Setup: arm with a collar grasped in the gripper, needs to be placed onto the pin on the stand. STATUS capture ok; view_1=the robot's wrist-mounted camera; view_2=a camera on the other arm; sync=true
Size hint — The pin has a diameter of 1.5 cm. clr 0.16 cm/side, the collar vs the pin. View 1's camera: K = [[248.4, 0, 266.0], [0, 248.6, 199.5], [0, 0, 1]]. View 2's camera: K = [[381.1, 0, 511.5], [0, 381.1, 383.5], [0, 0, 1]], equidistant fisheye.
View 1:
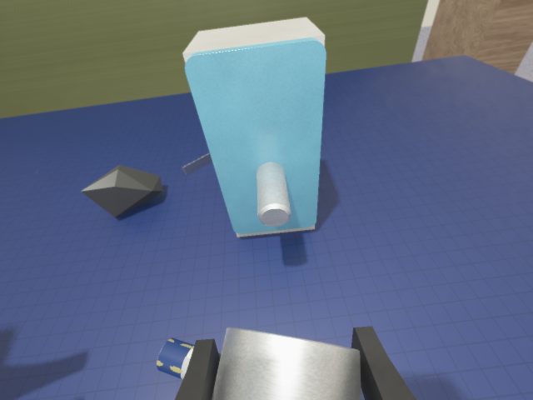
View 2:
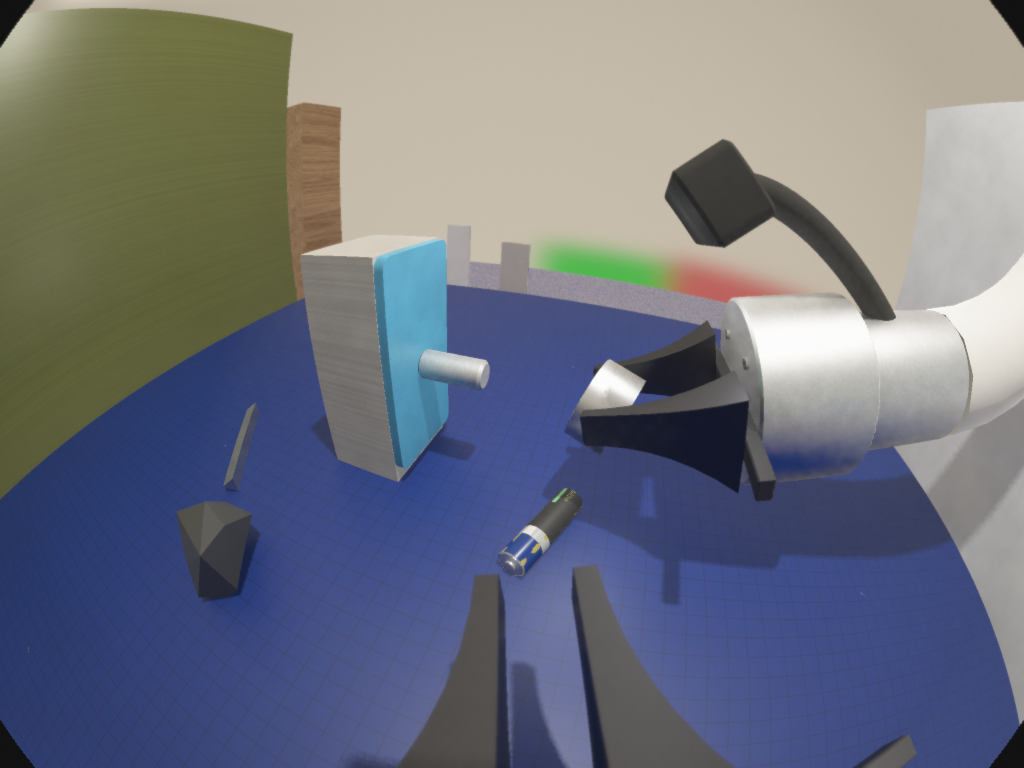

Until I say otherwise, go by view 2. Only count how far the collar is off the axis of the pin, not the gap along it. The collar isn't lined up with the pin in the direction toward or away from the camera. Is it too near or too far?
Too far
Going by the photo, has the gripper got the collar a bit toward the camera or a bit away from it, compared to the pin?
A bit away from the camera, 1.0 mm.
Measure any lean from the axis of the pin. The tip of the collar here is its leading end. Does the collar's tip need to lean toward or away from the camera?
It needs to lean toward the camera.
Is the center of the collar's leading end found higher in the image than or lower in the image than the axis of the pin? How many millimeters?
higher, 0.6 mm
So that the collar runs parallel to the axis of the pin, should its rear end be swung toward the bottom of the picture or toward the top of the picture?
up
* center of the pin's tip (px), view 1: (274, 218)
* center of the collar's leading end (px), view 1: (290, 338)
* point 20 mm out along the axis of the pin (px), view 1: (278, 256)
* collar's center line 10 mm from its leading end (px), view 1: (286, 378)
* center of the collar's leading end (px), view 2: (587, 396)
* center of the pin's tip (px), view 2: (485, 376)
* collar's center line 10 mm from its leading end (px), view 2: (606, 407)
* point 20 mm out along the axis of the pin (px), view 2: (525, 384)
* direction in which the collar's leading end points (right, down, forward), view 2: [-0.81, -0.52, 0.28]
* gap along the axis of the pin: 49.4 mm
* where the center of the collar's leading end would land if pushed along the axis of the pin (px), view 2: (486, 375)
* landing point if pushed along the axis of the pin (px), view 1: (277, 217)
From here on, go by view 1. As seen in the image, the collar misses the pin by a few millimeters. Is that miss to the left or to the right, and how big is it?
To the right, 1.2 mm
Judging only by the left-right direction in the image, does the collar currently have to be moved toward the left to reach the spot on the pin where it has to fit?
Yes
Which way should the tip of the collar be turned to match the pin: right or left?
Left
